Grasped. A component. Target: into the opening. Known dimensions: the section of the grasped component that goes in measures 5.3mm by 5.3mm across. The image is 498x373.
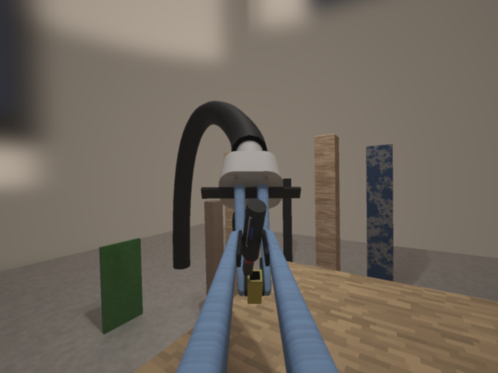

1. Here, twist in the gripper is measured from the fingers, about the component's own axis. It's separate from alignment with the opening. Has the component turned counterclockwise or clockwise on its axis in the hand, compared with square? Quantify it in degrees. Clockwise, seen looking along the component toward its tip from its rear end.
Hard to tell from this view: somewhere between 10 degrees clockwise and 22 degrees counterclockwise. I'd look again from closer, or from another side.

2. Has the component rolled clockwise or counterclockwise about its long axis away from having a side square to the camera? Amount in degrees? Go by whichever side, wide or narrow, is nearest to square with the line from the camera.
Unclear from this view: probably between 6 degrees counterclockwise and 38 degrees counterclockwise. I'd look again from closer, or from another side.

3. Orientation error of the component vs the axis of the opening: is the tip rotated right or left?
Left

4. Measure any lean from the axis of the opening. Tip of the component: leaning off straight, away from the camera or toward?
Toward

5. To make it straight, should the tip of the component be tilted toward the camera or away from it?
The tip should be tilted 7° away from the camera.

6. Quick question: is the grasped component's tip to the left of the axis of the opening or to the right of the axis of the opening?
Left

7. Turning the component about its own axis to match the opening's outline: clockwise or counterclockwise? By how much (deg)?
Can't tell exactly from this view: probably between 27 degrees clockwise and 6 degrees counterclockwise. A closer look or another angle would help.

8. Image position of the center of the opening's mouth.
(254, 275)

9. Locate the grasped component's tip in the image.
(247, 273)

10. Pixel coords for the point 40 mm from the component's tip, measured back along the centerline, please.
(254, 219)

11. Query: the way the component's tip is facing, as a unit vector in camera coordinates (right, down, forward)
[-0.11, 0.90, 0.43]

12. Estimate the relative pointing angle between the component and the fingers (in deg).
77 degrees

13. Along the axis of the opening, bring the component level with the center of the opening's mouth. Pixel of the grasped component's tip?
(247, 276)

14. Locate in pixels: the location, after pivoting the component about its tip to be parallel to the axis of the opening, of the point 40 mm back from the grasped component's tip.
(246, 224)
